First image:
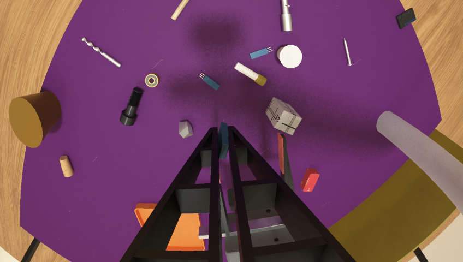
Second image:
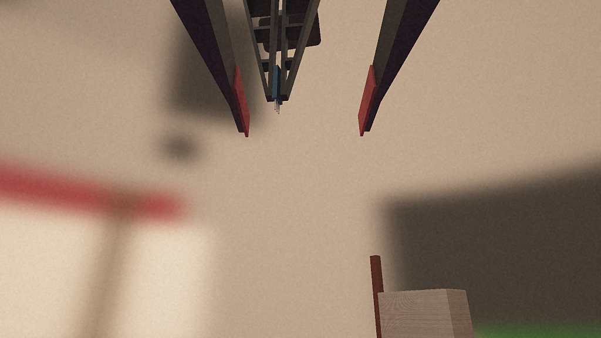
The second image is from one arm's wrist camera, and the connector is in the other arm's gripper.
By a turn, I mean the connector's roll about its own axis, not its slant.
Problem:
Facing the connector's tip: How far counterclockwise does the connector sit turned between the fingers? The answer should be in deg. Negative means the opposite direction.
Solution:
+16
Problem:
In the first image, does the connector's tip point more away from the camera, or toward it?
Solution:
Away
